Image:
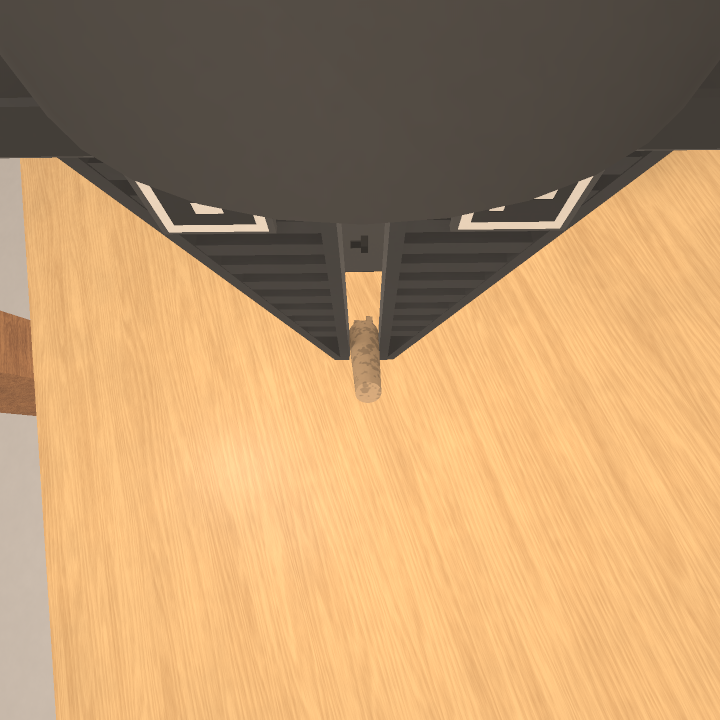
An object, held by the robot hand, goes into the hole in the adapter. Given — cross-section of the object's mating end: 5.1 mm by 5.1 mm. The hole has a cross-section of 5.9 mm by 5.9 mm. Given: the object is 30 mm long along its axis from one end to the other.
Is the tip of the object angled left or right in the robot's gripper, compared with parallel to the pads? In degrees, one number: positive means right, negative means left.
-3
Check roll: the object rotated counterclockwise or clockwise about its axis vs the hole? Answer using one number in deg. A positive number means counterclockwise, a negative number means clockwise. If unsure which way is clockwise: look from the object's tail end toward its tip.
-7
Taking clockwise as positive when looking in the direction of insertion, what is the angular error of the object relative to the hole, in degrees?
7°
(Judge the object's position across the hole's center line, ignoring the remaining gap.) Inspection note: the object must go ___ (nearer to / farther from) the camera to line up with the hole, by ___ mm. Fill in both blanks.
Nearer to, 12.6 mm
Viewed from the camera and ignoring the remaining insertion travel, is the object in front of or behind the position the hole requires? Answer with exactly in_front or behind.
behind
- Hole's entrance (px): (359, 244)
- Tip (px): (362, 323)
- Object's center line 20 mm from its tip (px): (366, 364)
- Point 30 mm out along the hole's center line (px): (361, 284)
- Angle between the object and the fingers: 62°
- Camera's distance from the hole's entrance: 13.2 cm
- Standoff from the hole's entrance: 29.6 mm
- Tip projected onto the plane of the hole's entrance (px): (360, 279)
